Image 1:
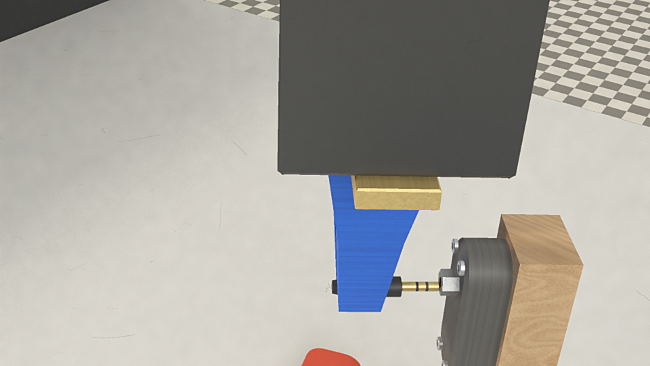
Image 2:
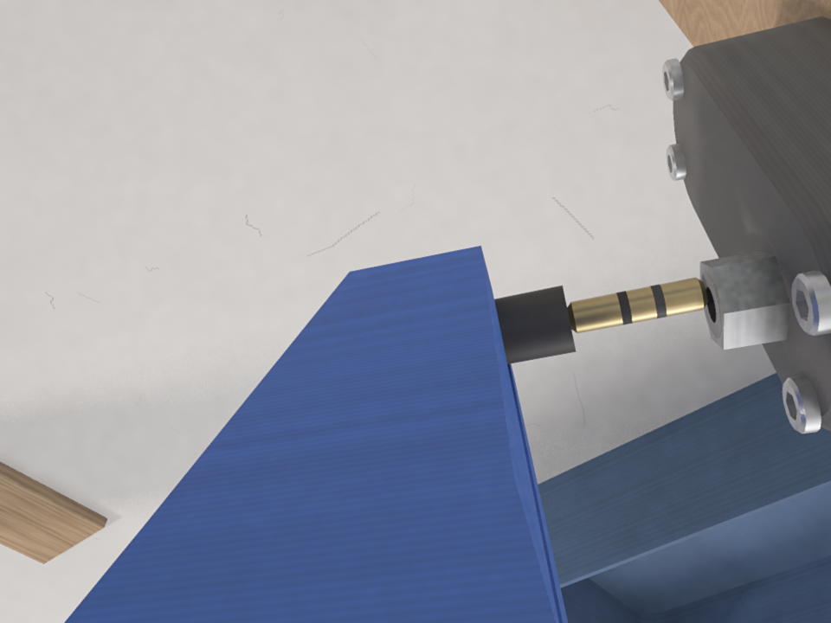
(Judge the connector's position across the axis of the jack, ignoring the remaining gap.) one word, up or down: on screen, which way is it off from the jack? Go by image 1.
down
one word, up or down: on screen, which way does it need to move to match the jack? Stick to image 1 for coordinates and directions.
up
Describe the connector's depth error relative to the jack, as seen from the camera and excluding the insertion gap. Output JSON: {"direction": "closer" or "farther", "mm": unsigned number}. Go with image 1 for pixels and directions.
{"direction": "farther", "mm": 1.3}
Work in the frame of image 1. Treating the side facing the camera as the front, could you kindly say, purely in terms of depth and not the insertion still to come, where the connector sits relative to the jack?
Behind it
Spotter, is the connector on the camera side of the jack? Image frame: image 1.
No
